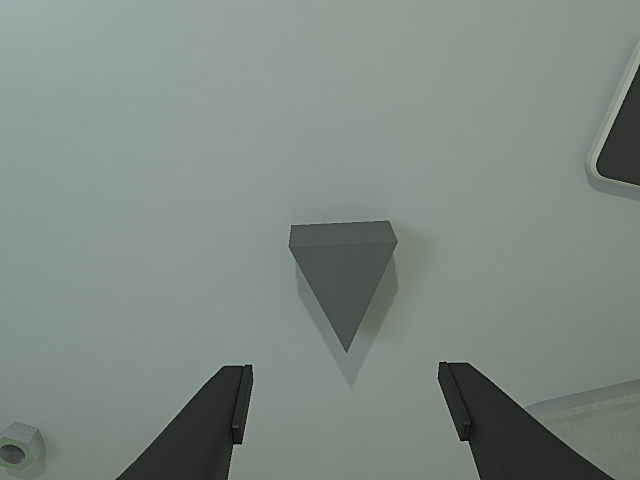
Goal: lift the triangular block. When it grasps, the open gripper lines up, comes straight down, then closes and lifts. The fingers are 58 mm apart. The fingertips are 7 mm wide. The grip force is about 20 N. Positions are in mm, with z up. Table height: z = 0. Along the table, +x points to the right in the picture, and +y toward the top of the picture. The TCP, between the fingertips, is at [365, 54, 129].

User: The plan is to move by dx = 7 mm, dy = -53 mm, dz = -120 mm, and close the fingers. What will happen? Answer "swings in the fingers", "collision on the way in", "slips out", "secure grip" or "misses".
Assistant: secure grip

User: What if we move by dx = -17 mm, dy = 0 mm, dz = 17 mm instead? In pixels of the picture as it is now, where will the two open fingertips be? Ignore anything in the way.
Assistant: [184, 410] and [390, 407]

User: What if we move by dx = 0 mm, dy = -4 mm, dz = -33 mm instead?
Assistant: [263, 327] and [416, 325]

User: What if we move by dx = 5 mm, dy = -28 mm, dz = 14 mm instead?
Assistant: [267, 477] and [455, 474]

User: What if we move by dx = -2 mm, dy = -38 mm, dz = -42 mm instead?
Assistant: [263, 385] and [401, 383]

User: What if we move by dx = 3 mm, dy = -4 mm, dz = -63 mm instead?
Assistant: [277, 289] and [410, 288]

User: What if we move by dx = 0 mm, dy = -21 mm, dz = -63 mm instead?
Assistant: [271, 323] and [401, 322]

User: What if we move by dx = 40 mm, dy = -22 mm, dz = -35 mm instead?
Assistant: [365, 361] and [511, 359]
